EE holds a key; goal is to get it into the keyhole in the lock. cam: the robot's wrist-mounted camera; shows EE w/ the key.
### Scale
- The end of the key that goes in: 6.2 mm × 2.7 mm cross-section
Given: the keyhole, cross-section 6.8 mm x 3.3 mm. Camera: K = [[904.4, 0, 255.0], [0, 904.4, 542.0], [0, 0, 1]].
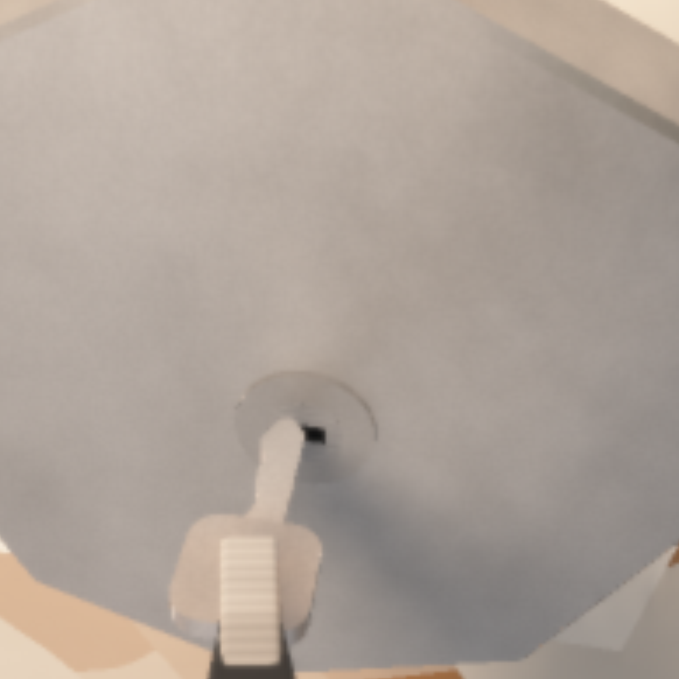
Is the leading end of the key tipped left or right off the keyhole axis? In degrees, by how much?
0°
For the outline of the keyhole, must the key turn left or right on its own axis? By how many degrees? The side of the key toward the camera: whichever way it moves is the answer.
Unclear from this view: probably between 18° left and 11° right. I'd look again from closer, or from another side.
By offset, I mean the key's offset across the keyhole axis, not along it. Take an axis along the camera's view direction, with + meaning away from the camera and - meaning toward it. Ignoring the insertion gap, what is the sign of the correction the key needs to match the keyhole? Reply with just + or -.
+
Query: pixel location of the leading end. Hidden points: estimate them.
(287, 425)
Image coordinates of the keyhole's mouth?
(304, 433)
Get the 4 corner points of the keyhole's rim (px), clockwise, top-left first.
(282, 422), (326, 428), (324, 443), (282, 438)
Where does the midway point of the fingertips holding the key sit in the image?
(250, 577)
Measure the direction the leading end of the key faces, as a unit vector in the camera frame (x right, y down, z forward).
[0.20, -0.74, 0.64]
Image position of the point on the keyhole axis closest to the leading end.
(300, 447)
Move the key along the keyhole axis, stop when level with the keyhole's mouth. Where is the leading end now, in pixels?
(291, 410)
